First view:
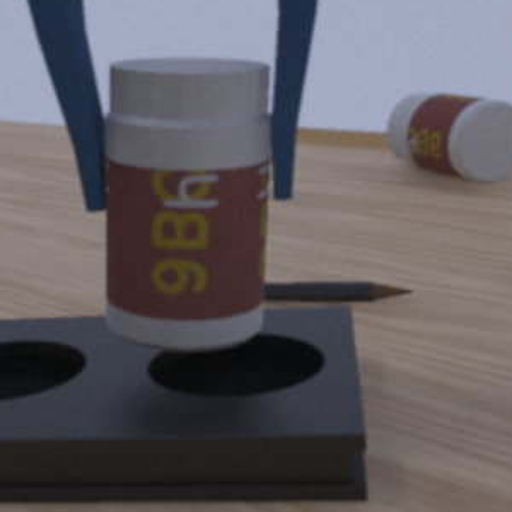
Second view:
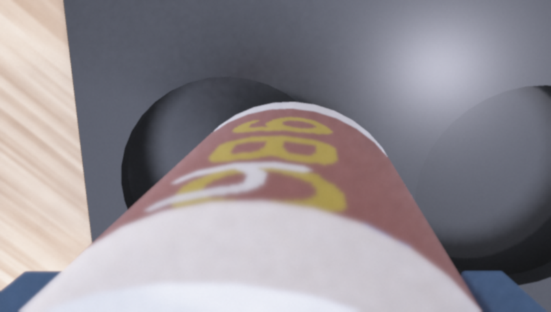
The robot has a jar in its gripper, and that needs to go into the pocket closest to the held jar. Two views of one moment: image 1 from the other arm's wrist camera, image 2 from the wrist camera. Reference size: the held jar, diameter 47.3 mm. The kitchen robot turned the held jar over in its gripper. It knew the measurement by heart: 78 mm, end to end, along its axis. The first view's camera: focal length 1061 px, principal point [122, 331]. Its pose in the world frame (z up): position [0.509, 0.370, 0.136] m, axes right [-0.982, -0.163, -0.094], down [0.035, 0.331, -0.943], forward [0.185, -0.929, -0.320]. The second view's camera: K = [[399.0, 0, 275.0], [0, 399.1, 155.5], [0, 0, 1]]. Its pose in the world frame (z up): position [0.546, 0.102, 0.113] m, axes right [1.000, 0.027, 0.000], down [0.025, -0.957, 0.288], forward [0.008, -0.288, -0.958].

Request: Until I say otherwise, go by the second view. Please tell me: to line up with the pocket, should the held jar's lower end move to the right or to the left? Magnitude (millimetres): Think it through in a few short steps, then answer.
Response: Leading end at [290, 206], pocket at [229, 186]
Gap along the axis ≈ 12.5 mm
Pushed straight in, it lands at [288, 186]
Its miss has a component of 58.8 px to the right
Scale that way ≈ 3.97 px/mm
Offset = 58.8 / 3.97 = 14.8 mm
Answer: Left, 14.8 mm
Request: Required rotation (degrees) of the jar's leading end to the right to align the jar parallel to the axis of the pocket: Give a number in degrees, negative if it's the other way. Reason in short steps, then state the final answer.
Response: Leading end at [290, 206]
30 mm back along its center line: [278, 287]
If it were straight, that would be at [297, 288]
The difference has a component of 18.9 px to the left
At about 6.65 px/mm, that's 18.9 / 6.65 = 2.8 mm
Its tail end leans asin(2.8 / 30) = 5° that way, so its leading end points to the right
Answer: -5
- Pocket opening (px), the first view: [235, 362]
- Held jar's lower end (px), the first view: [183, 326]
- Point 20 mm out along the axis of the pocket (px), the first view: [231, 300]
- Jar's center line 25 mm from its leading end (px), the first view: [185, 246]
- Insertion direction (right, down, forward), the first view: [0.09, 0.94, 0.32]
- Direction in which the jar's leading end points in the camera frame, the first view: [0.00, 0.94, 0.34]
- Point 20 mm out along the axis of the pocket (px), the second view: [218, 221]
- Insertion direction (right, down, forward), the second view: [0.00, -0.29, 0.96]
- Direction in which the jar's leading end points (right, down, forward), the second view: [0.10, -0.28, 0.95]
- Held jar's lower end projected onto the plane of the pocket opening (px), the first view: [186, 364]
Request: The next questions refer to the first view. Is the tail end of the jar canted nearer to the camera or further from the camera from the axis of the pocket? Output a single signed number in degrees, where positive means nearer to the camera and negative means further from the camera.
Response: 1
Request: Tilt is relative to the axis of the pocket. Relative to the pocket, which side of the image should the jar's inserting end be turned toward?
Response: Right
